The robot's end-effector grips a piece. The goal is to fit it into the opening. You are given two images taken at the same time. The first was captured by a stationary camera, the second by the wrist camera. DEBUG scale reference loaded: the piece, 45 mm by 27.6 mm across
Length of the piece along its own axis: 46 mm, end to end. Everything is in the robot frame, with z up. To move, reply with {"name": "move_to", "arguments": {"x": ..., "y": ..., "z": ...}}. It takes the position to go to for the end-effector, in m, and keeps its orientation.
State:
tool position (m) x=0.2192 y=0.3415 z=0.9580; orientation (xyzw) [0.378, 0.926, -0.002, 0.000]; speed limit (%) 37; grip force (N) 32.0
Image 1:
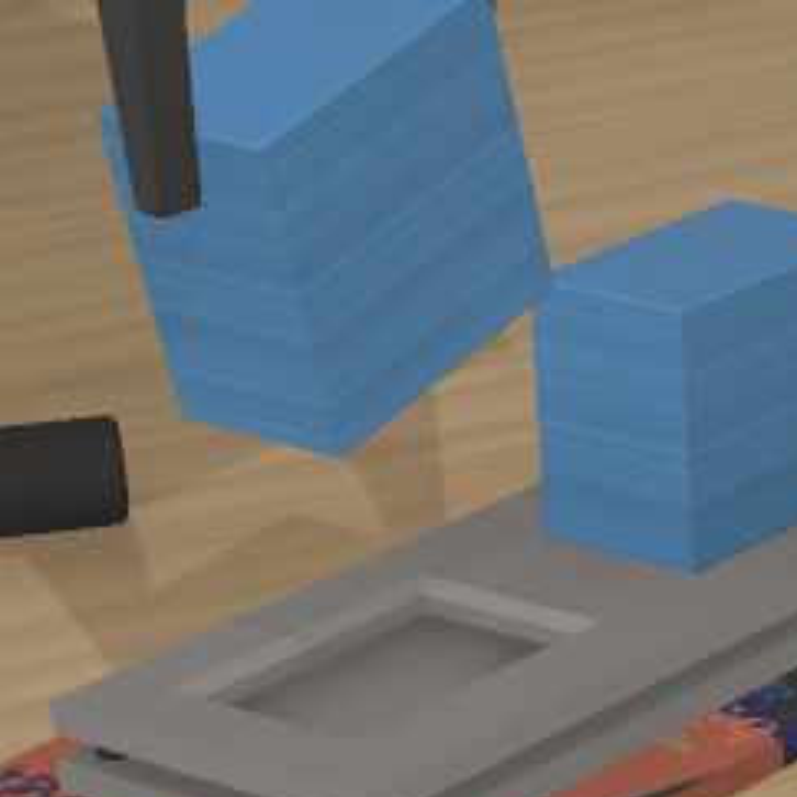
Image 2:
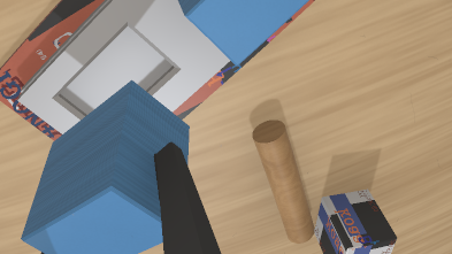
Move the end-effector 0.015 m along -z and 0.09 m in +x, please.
{"name": "move_to", "arguments": {"x": 0.3092, "y": 0.3415, "z": 0.9430}}

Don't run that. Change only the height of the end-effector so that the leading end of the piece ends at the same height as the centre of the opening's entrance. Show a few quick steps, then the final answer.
Now at x=0.2192 y=0.3415 z=0.9580
Move by x=0.0000 y=0.0000 z=-0.0418
x: 0.2192 + 0.0000 = 0.2192
y: 0.3415 + 0.0000 = 0.3415
z: 0.9580 - 0.0418 = 0.9162
Answer: {"name": "move_to", "arguments": {"x": 0.2192, "y": 0.3415, "z": 0.9162}}
